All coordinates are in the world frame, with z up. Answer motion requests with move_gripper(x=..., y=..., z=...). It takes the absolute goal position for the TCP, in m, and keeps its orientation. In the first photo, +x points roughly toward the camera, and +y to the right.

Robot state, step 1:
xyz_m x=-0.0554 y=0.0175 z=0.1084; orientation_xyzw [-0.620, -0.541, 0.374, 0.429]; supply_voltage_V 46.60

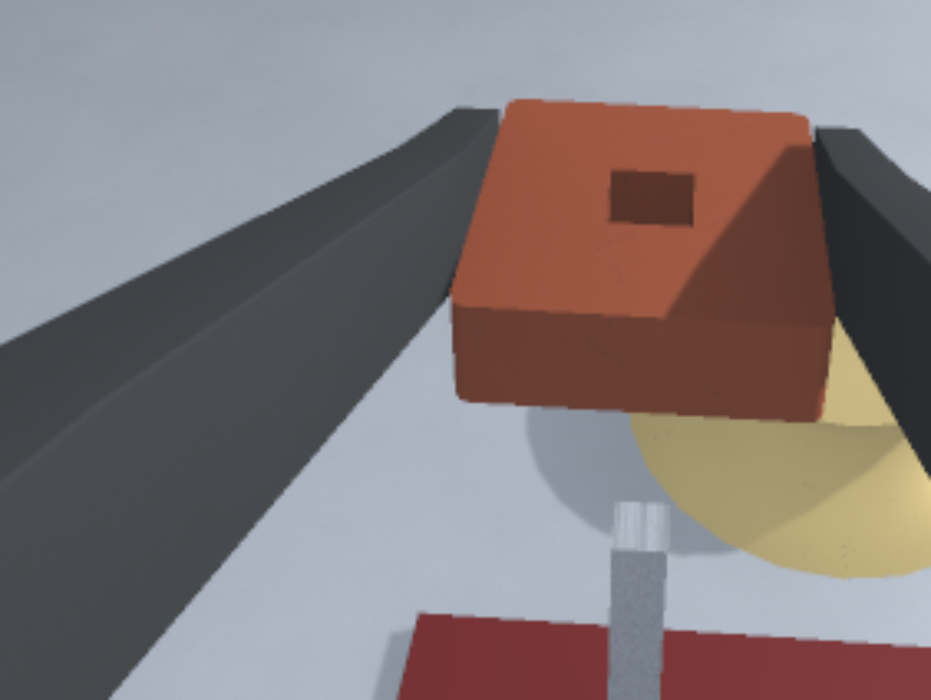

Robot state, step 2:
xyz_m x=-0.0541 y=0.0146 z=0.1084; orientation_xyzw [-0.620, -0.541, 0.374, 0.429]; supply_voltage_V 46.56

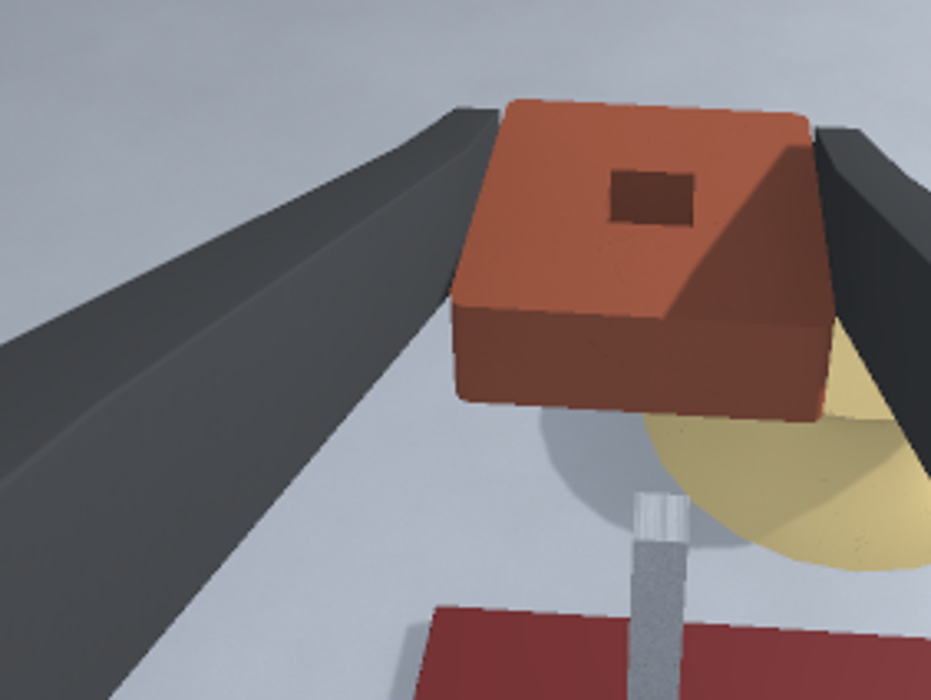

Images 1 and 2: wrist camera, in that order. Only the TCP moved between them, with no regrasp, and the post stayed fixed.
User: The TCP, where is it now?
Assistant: x=-0.0541 y=0.0146 z=0.1084
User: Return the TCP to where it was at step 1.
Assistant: move_gripper(x=-0.0554, y=0.0175, z=0.1084)
